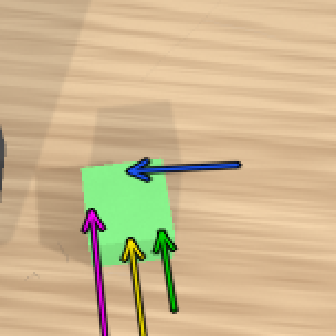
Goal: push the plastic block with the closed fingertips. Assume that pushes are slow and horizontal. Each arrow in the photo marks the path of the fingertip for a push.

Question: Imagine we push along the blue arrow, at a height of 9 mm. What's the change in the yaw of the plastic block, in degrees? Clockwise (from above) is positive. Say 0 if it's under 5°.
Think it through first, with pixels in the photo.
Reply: The push goes from [238, 164] to [129, 171].
In the photo, it goes mostly left.
The center of mass is at [127, 213]. Projected to the push's height, it's at [127, 208].
The push's line passes above the center of mass.
Pushing left, above the center of mass, turns it counterclockwise.
Answer: -33
